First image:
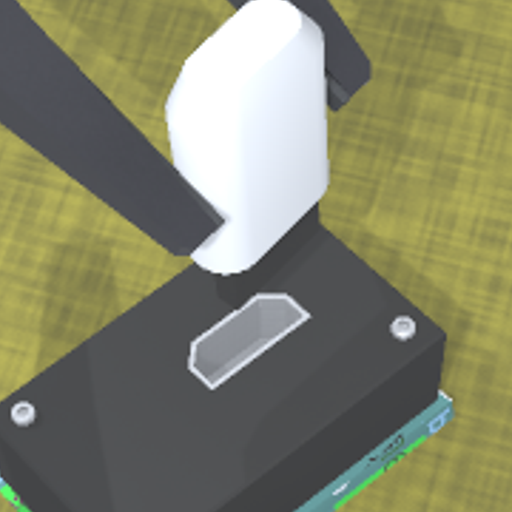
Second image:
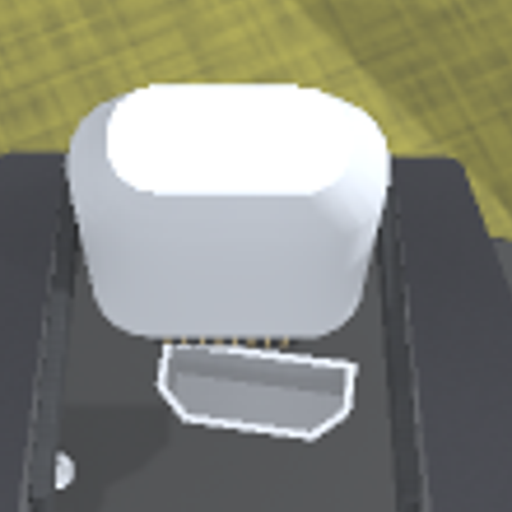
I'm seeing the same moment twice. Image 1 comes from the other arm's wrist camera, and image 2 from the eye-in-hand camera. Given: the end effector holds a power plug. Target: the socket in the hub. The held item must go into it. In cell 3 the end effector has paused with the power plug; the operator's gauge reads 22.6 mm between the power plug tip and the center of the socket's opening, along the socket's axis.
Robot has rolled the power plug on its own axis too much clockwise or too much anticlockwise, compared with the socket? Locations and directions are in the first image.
anticlockwise
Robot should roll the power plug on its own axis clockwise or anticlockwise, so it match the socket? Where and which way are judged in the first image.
clockwise
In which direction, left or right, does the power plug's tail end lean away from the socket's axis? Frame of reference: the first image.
left
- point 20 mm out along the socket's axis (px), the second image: (250, 343)
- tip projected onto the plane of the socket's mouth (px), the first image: (264, 334)
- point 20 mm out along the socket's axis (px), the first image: (240, 269)
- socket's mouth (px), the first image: (243, 335)
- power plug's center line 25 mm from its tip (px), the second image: (227, 241)
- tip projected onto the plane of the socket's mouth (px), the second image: (233, 367)
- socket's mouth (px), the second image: (254, 390)
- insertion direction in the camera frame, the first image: [0.09, 0.48, 0.87]
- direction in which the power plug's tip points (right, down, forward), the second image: [0.00, 0.30, 0.95]
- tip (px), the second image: (226, 312)
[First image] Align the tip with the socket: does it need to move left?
yes
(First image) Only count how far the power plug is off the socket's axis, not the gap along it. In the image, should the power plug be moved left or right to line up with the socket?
Left
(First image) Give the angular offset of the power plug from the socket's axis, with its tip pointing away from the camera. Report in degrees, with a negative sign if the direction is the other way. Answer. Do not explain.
1
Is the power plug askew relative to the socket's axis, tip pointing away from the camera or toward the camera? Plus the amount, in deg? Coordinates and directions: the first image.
away, 1°
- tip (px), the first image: (262, 259)
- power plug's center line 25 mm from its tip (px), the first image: (253, 165)
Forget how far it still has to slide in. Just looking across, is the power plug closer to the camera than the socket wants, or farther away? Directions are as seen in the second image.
farther away
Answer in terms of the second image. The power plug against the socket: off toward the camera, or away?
away
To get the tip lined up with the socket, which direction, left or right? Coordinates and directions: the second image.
right
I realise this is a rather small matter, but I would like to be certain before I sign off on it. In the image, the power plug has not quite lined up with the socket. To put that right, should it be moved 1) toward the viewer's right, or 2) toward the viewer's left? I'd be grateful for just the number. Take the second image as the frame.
1
